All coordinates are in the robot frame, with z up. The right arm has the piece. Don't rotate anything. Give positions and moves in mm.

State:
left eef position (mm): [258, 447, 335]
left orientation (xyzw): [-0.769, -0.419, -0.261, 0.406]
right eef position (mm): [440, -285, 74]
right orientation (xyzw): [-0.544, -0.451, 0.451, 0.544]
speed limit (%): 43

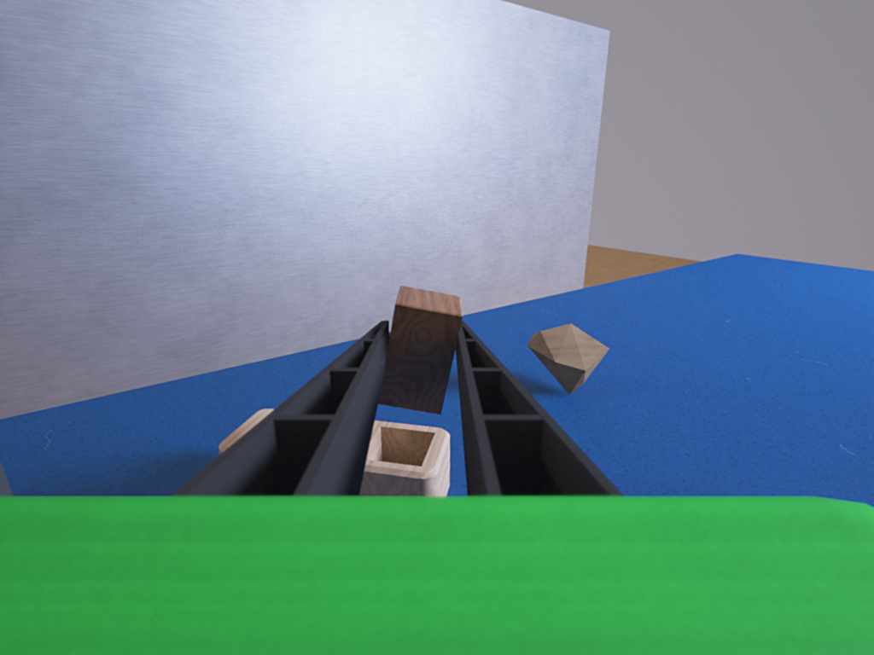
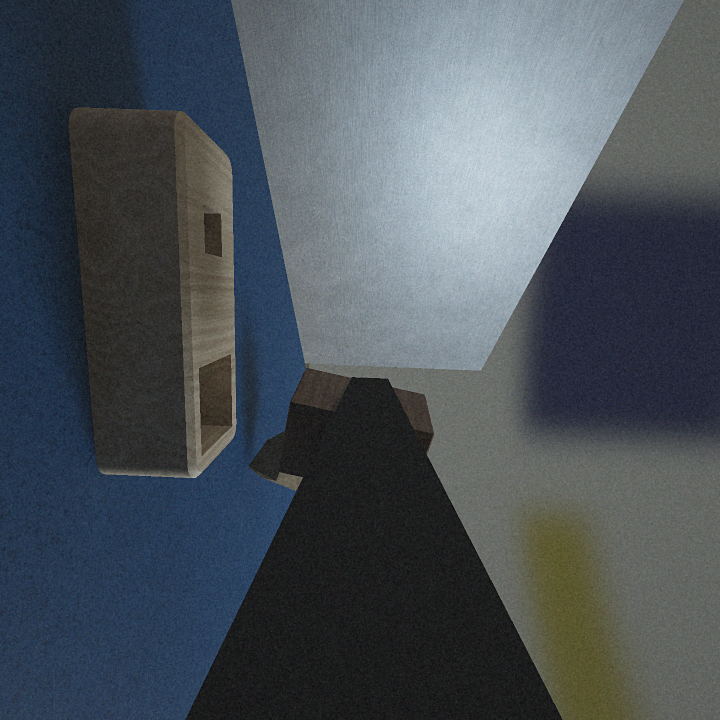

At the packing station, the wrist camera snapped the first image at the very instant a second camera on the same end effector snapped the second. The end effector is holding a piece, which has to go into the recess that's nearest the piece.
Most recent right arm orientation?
[-0.544, -0.451, 0.451, 0.544]
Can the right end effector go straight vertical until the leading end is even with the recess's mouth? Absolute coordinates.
[440, -285, 51]
